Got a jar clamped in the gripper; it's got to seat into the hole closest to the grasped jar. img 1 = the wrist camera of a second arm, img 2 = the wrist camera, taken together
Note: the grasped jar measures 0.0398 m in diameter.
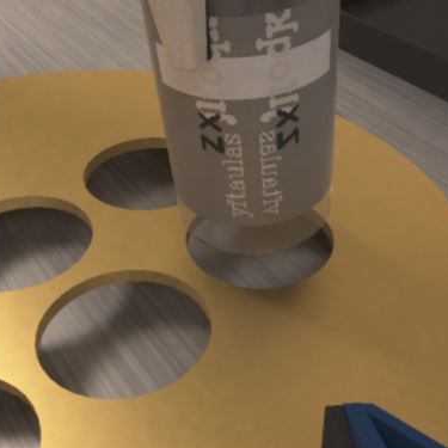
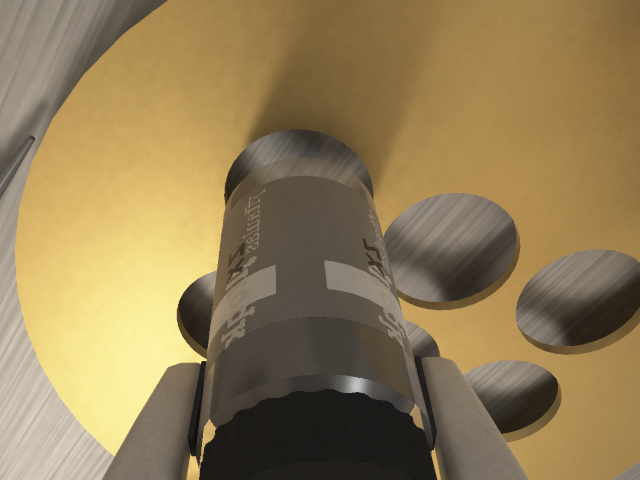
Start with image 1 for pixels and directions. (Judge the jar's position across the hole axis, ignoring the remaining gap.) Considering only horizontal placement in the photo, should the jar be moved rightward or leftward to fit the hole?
It should be moved rightward.

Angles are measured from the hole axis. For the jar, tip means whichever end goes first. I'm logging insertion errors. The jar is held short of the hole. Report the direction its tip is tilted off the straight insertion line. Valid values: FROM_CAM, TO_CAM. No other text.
FROM_CAM

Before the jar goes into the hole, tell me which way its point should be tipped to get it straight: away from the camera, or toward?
Toward

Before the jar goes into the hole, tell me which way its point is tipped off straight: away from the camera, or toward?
Away

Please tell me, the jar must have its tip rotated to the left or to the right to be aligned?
To the left.

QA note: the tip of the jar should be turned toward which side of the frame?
Left

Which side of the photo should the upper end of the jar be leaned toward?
The right.
